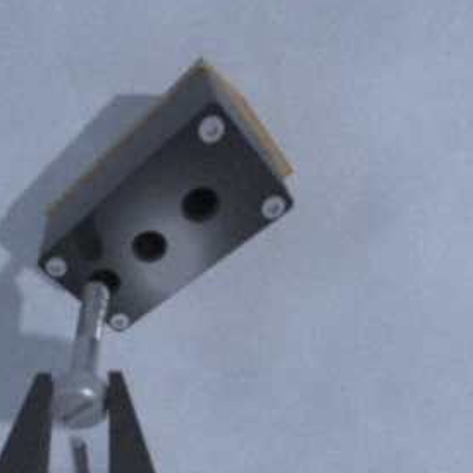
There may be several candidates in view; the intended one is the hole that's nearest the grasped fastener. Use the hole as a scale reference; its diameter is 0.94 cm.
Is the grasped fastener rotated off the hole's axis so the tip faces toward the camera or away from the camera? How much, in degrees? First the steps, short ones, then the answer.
Tip at (95, 291)
50 mm back along its center line: (78, 404)
If it were straight, that would be at (86, 406)
The difference has a component of 0.9 px toward the camera
At about 2.69 px/mm, that's 0.9 / 2.69 = 0.3 mm
Its back end leans asin(0.3 / 50) = 0° that way
=> 0 degrees

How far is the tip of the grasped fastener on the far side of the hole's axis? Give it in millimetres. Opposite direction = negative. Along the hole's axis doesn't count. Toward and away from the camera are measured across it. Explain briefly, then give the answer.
Tip at (95, 291), hole at (104, 283)
Gap along the axis ≈ 11.7 mm
Pushed straight in, it lands at (97, 271)
Its miss has a component of 11.8 px toward the camera
Scale that way ≈ 2.51 px/mm
Offset = 11.8 / 2.51 = 4.7 mm
=> -4.7

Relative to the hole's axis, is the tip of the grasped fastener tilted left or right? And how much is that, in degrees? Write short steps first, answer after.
Tip at (95, 291)
50 mm back along its center line: (78, 404)
If it were straight, that would be at (86, 406)
The difference has a component of 8.6 px left
At about 3.95 px/mm, that's 8.6 / 3.95 = 2.2 mm
Its back end leans asin(2.2 / 50) = 3° that way, so its tip points right
=> 3 degrees right
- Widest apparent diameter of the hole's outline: 27 px
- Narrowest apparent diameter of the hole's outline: 23 px
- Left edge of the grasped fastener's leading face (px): (83, 290)
